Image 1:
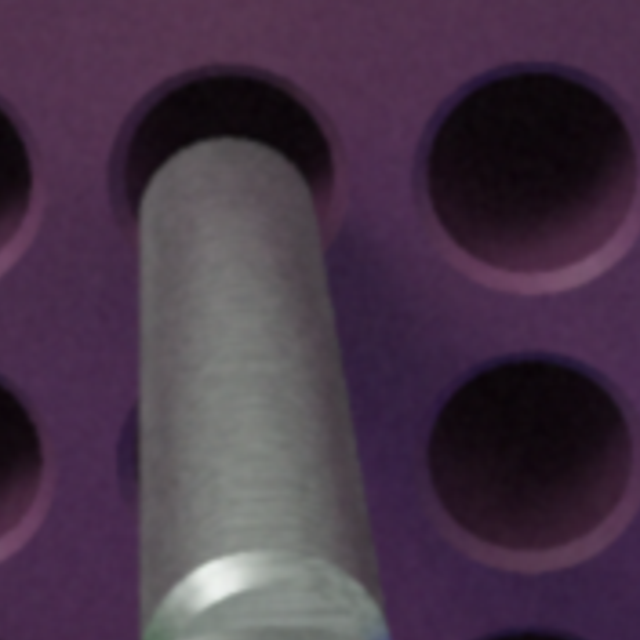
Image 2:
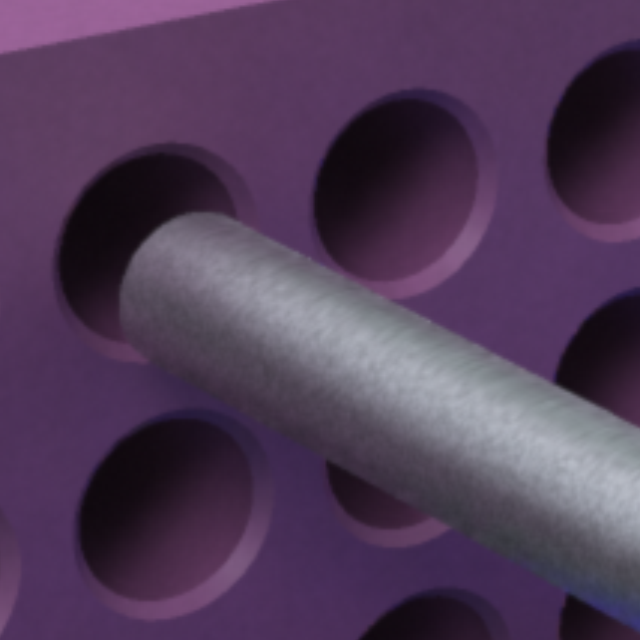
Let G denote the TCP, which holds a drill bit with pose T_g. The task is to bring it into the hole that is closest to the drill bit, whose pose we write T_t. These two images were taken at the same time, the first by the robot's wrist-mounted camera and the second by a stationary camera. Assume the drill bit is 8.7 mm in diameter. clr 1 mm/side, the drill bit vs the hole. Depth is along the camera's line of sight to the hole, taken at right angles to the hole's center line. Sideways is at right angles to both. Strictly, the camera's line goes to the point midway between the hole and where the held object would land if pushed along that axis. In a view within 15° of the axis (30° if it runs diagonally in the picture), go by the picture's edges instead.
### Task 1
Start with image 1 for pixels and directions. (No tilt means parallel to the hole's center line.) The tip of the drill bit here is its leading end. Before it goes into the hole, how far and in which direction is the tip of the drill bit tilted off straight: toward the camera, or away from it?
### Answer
2.3° toward the camera

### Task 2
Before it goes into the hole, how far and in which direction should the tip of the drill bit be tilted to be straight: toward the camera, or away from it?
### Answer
2.3° away from the camera

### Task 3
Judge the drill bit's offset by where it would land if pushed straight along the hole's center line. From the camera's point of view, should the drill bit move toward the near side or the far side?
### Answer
Toward the near side.

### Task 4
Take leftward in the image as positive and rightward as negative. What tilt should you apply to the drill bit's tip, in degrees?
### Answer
-5.0°

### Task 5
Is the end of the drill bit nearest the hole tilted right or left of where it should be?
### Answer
left

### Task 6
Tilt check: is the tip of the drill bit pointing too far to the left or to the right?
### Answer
left
